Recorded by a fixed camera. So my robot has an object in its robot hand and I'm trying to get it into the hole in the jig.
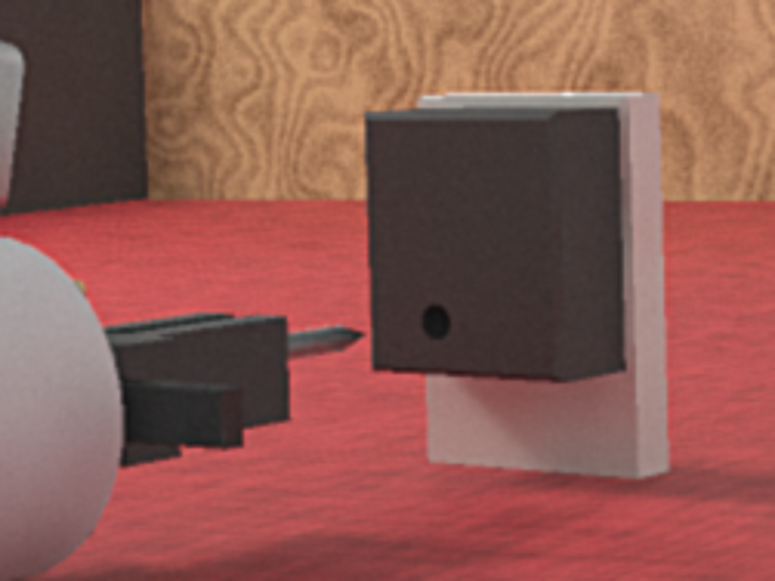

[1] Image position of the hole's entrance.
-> [435, 322]
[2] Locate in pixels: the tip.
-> [364, 334]
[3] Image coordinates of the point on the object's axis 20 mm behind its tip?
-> [305, 343]
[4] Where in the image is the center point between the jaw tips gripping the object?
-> [247, 365]
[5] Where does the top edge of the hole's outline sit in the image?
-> [433, 303]
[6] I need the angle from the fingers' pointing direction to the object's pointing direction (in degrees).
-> 0 degrees
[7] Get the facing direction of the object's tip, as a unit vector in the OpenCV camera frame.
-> [0.63, -0.07, 0.77]
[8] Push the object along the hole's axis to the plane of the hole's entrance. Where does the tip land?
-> [439, 322]
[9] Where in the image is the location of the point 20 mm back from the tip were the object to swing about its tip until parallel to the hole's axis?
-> [304, 343]
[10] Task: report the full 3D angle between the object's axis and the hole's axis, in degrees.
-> 0 degrees
